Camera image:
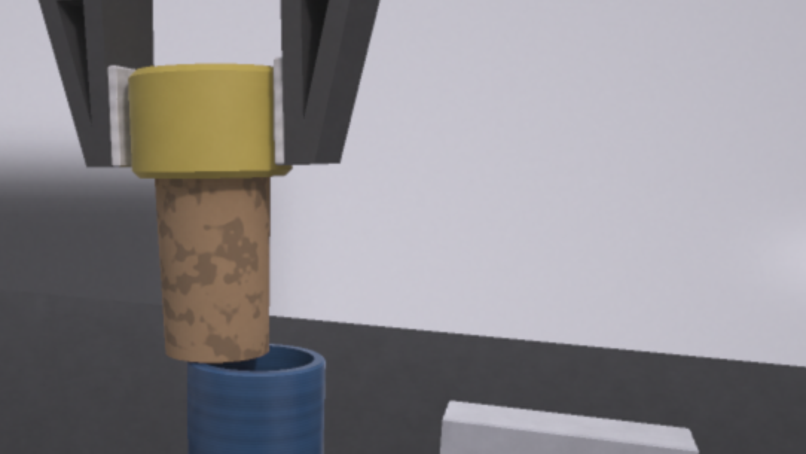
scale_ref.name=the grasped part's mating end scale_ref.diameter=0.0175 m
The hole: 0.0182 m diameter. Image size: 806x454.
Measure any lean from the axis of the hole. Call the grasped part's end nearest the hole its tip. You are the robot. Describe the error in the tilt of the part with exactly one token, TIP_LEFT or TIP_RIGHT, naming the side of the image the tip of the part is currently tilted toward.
TIP_RIGHT
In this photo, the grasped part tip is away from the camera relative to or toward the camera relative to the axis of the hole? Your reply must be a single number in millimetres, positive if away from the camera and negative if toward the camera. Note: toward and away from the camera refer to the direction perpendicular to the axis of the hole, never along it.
2.8
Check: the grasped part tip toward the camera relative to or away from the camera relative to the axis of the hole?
Away
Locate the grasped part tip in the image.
(217, 350)
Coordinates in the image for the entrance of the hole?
(256, 357)
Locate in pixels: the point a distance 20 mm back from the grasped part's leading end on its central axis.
(214, 224)
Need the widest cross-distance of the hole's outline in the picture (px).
116
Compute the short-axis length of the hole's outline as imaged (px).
26
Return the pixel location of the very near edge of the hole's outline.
(257, 371)
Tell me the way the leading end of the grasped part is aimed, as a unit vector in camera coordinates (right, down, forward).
[0.01, 0.98, 0.17]
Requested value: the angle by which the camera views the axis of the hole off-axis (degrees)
77
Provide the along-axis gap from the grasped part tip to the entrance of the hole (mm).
0.4
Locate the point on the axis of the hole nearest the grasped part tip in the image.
(256, 354)
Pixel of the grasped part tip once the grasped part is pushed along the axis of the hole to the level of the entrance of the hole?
(217, 353)
